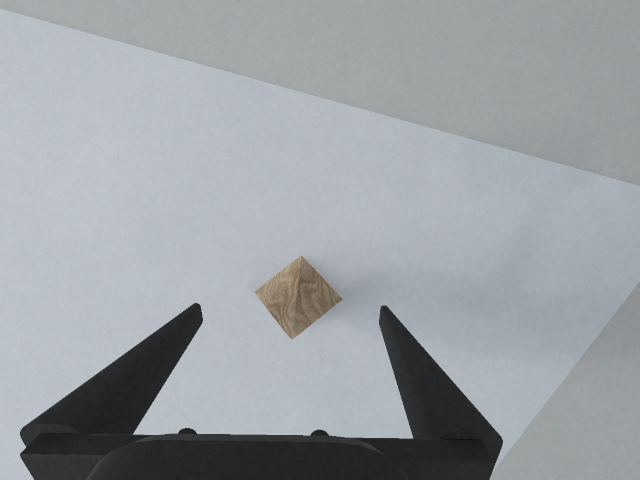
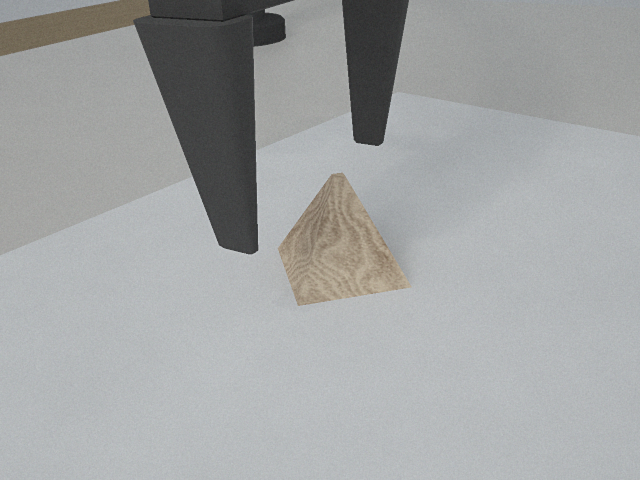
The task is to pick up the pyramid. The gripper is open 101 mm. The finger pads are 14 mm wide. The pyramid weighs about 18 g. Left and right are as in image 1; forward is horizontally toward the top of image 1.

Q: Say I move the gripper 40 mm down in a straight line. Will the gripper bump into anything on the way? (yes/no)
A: yes
